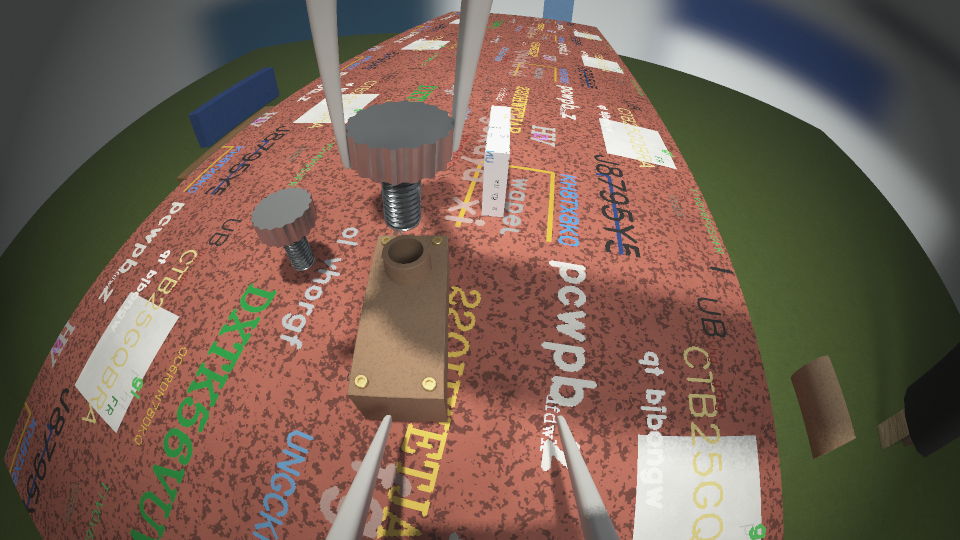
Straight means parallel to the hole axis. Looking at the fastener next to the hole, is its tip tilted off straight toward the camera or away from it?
Its tip is tilted off away from the camera.
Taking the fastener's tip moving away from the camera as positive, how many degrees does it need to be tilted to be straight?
-3°
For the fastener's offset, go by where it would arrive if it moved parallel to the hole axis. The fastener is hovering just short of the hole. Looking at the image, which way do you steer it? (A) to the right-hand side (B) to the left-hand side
B
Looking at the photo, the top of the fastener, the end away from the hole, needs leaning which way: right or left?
left
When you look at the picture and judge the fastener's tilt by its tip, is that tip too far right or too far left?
The tip is too far left.
